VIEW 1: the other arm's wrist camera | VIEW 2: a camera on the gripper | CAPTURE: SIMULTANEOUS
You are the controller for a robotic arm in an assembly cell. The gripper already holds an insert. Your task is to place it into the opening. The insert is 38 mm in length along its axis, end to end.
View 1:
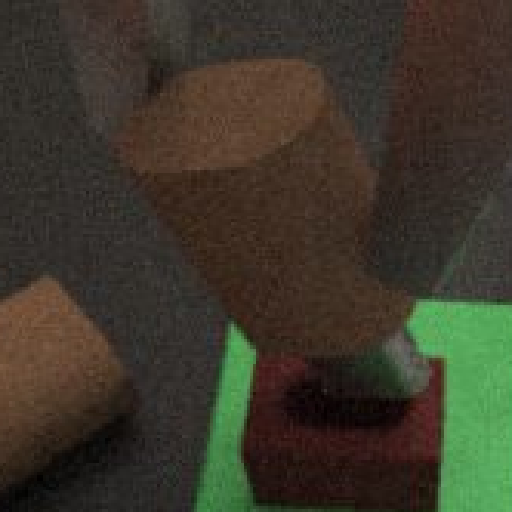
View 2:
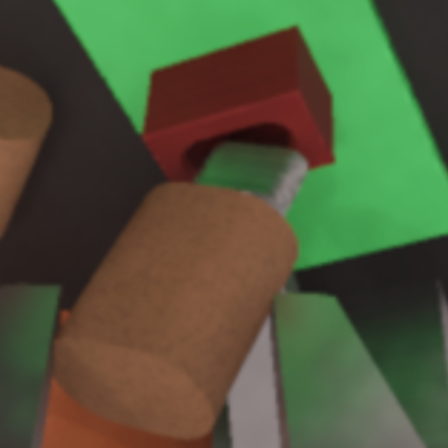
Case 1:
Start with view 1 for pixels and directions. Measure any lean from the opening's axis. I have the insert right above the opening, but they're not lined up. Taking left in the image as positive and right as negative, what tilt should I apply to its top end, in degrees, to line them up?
-18°
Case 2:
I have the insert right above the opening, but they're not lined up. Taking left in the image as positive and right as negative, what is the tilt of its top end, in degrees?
18°
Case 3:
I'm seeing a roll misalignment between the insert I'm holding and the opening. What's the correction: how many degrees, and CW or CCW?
10° CCW
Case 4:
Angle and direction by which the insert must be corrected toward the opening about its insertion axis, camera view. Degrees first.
10° counterclockwise
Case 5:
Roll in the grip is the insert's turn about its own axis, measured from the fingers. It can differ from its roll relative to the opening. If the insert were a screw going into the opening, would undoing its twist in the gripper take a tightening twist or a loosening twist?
It would take a tightening twist of 17 degrees.
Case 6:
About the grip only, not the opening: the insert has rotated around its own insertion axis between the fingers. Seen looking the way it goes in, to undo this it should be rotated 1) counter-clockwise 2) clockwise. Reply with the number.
2
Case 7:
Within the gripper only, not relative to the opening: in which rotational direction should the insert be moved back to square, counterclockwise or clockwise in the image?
Clockwise
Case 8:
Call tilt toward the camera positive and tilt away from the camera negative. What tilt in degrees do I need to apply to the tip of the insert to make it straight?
-11°
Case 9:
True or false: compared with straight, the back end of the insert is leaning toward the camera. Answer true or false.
false
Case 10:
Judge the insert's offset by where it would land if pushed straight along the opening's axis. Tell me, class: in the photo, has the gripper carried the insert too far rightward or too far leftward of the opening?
It has carried it too far rightward.
